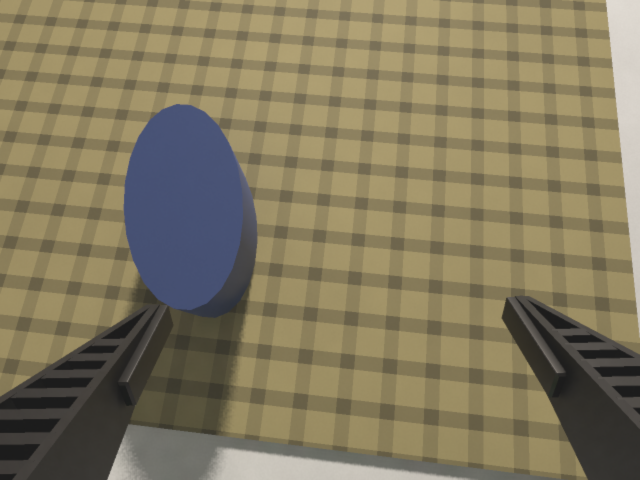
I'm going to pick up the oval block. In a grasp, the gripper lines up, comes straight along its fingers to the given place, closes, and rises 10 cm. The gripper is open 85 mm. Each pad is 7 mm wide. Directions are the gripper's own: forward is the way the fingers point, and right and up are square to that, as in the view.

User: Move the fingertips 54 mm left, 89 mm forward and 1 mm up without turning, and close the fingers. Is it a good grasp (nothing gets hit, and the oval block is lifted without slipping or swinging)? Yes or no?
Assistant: Yes

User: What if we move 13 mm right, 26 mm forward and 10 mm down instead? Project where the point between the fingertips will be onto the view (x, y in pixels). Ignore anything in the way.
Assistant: (372, 282)

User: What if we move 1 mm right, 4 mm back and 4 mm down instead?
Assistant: (341, 332)
